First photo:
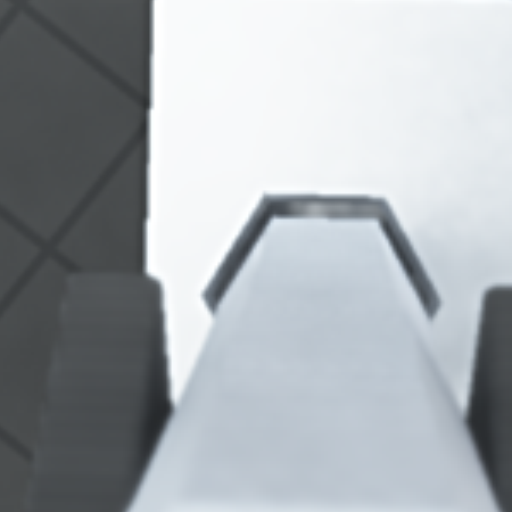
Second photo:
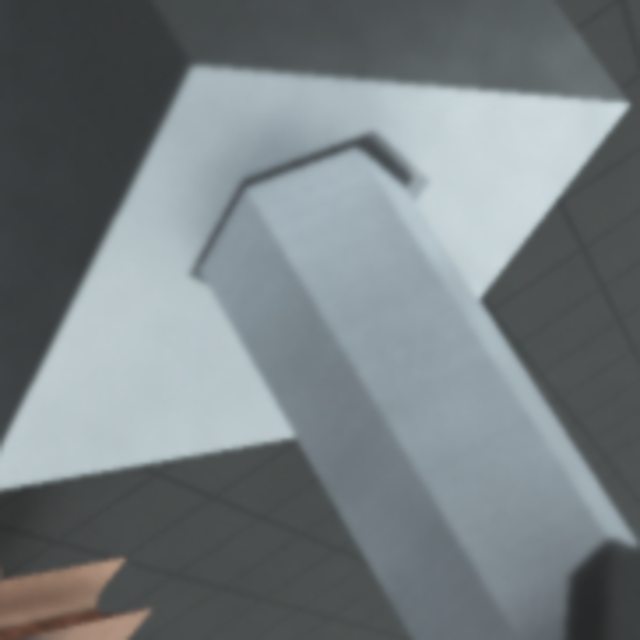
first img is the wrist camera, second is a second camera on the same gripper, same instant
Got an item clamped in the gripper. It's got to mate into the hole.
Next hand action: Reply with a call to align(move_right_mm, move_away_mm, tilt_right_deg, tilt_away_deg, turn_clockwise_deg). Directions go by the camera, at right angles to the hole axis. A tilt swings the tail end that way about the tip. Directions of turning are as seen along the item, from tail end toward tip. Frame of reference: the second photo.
align(0.7, 0.5, 0, 0, 0)
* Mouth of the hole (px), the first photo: (321, 299)
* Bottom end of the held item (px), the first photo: (322, 308)
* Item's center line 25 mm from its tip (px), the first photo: (320, 357)
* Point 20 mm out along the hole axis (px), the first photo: (319, 335)
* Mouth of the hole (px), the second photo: (313, 226)
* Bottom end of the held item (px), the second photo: (306, 228)
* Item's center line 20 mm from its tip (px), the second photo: (414, 404)
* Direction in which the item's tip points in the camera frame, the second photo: [-0.54, -0.80, 0.28]
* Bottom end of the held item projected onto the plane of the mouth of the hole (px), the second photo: (305, 227)
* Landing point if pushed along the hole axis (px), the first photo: (322, 307)
